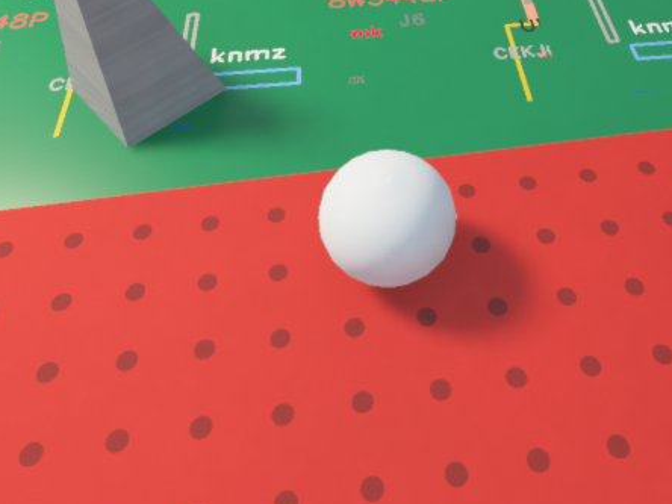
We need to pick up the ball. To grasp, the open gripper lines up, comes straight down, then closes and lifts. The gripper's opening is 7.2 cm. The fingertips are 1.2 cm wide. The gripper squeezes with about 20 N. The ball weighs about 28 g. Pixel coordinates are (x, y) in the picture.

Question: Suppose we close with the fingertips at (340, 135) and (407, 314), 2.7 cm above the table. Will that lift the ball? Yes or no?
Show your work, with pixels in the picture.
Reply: Way in: clear.
The fingers overlap it by 1.8 cm from their tips.
Width at the pads: 4.3 cm
Once gripped, the pads press on it about 10° from head-on.
Weight: about 28 g
Center of mass: (387, 218), 0.6 cm horizontally from the middle of where it's gripped
The pads can hold that.
Answer: Yes
